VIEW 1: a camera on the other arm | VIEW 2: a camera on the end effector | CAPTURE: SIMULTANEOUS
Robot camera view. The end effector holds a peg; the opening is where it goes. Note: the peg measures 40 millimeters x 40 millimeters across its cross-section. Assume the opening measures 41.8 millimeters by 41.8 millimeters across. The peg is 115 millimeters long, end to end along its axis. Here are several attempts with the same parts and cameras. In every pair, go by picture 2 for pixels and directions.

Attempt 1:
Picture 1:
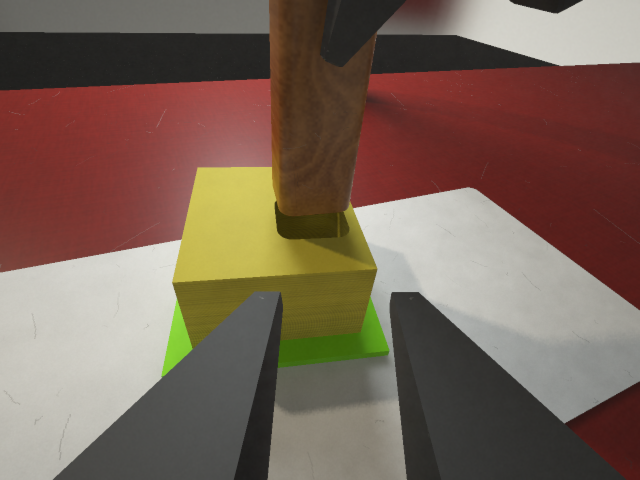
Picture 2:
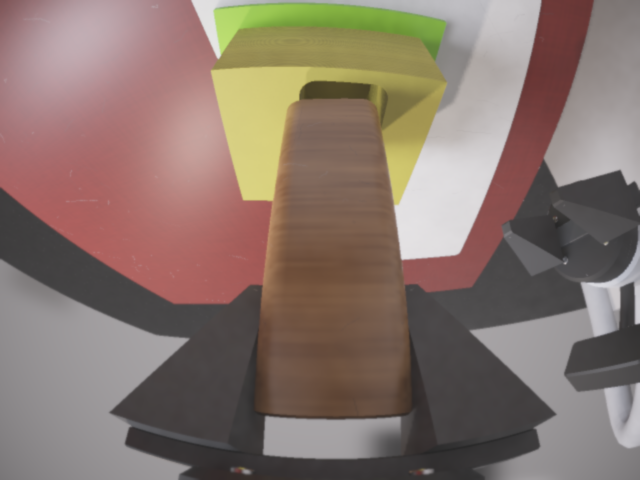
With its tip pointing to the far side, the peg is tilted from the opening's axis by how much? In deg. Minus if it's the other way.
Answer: 0
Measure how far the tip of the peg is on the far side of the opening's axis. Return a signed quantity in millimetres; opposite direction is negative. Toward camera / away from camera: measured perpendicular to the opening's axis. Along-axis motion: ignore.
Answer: 0.3
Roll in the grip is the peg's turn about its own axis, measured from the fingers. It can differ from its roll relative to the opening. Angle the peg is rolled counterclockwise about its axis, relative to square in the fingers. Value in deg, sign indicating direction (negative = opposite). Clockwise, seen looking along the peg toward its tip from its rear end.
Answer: 0
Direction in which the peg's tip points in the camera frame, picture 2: [0.02, -0.87, 0.49]

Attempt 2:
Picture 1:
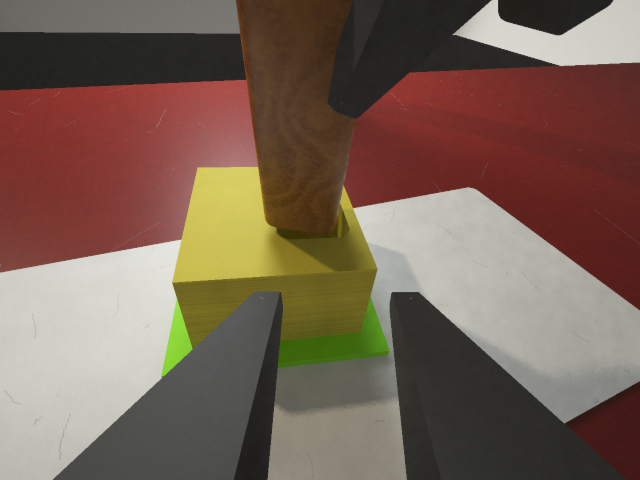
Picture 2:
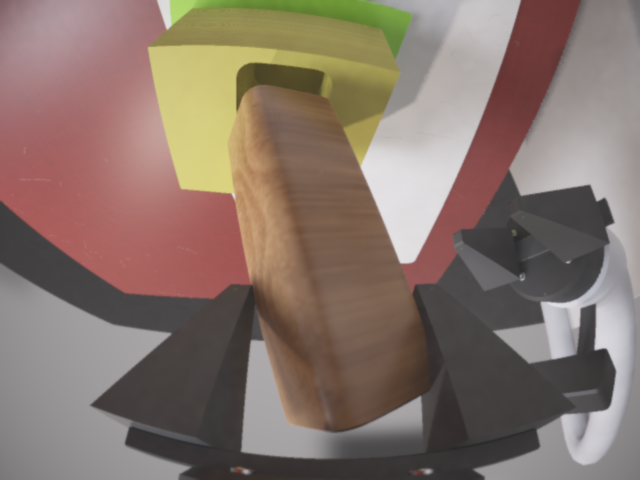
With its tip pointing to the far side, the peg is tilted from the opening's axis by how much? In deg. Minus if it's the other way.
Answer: -2
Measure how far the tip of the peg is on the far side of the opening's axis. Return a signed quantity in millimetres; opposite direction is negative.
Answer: 4.4
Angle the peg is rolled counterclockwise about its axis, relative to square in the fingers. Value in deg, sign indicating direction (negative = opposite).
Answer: -30
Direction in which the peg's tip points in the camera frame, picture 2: [-0.27, -0.89, 0.37]

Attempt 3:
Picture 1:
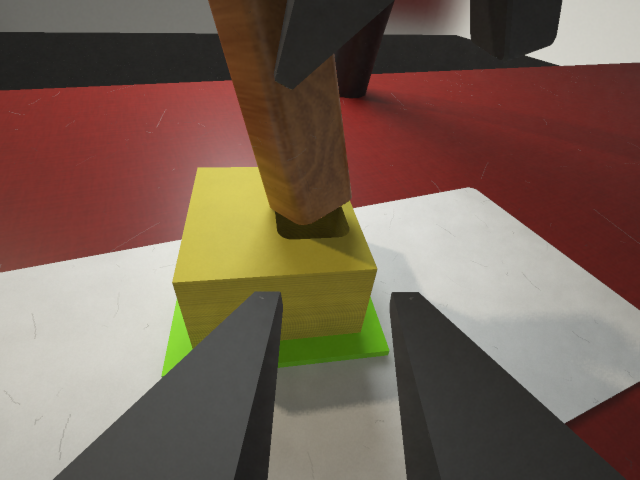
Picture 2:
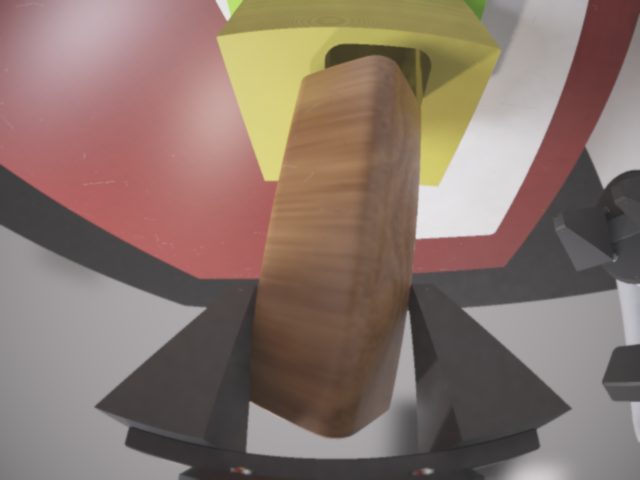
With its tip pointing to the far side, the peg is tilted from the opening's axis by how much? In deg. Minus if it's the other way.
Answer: -12
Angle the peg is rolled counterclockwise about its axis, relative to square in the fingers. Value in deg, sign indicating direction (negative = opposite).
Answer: 31
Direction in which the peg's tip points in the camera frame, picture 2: [0.15, -0.97, 0.17]
